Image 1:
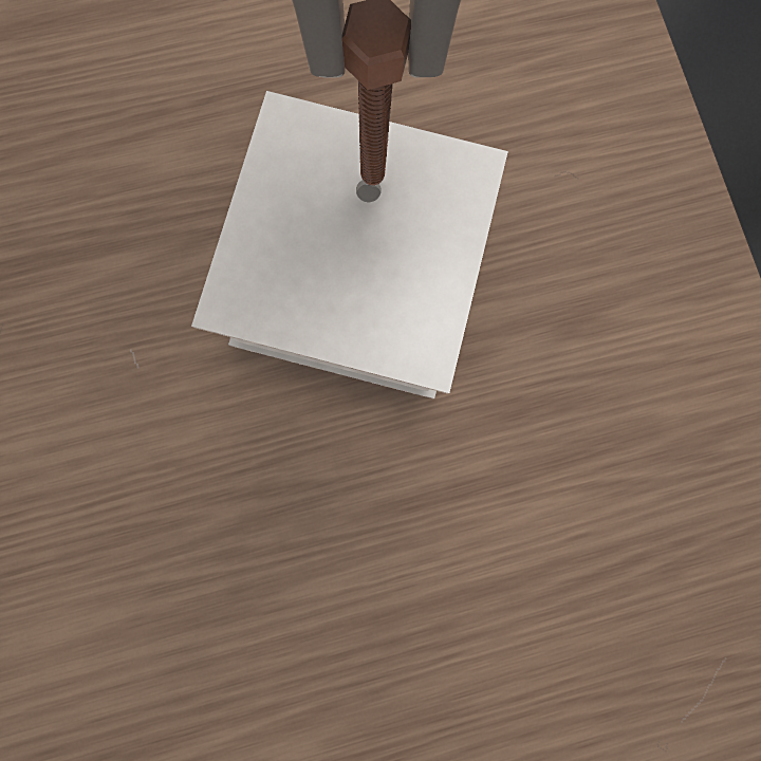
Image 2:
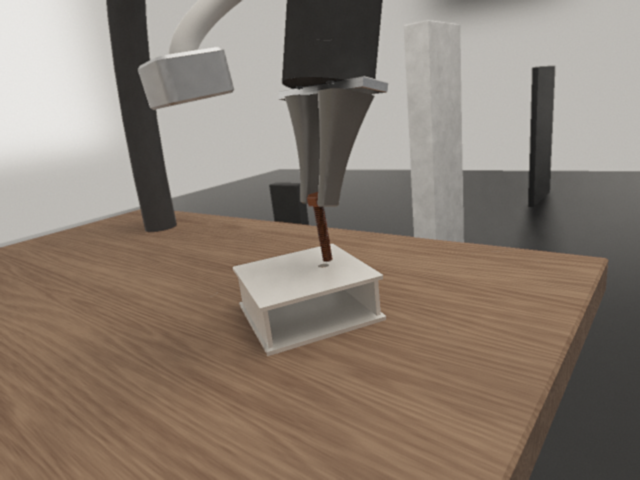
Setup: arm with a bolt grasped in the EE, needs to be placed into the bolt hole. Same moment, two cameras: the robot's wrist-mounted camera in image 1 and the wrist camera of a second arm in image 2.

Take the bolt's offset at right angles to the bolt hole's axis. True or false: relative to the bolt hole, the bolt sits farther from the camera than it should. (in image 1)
True

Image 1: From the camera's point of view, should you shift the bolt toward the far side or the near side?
The near side

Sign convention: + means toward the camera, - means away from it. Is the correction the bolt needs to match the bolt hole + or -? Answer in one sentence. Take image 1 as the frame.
The correction is +.

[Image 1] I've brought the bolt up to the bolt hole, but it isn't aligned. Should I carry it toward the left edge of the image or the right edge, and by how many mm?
The left edge, 1.5 mm

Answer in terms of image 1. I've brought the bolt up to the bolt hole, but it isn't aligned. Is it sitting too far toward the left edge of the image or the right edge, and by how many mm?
The right edge, 1.5 mm

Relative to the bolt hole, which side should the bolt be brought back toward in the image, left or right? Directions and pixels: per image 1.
Left

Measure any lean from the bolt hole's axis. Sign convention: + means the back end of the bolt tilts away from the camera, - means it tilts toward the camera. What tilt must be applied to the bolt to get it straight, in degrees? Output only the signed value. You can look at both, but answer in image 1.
+5

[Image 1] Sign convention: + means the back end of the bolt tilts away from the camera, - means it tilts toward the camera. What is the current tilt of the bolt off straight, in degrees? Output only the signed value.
-5

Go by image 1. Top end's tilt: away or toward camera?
toward
